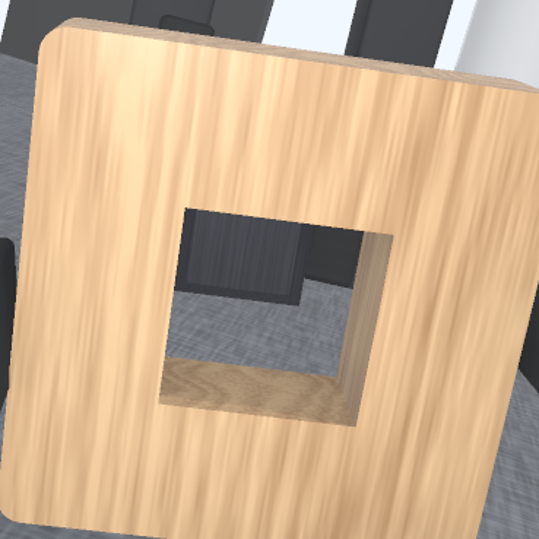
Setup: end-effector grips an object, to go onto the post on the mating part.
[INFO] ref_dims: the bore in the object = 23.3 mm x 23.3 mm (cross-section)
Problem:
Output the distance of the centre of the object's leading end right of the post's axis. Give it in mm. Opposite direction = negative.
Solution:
0.6

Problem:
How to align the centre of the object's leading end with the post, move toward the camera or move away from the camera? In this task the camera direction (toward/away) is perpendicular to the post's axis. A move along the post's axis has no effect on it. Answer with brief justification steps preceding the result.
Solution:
Leading end at x=262, y=280, post at x=245, y=239
Gap along the axis ≈ 2.5 mm
Pushed straight on, it lands at x=260, y=275
Its miss has a component of 38.8 px away from the camera
Scale that way ≈ 7.54 px/mm
Offset = 38.8 / 7.54 = 5.1 mm
Answer: toward

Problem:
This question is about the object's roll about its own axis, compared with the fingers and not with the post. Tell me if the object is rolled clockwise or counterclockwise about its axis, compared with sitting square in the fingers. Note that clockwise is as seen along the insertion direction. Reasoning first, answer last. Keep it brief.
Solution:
Across its leading end, its midline runs from x=33, y=251 to x=484, y=308
Square in the fingers, that would run from x=32, y=282 to x=488, y=279
So it's rolled about 8° clockwise
Answer: clockwise
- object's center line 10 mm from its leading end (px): x=268, y=304
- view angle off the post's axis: 15°
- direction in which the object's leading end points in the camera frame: [-0.03, -0.32, 0.95]
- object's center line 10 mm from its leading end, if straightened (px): x=268, y=304
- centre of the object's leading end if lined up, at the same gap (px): x=247, y=244
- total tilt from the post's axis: 0°
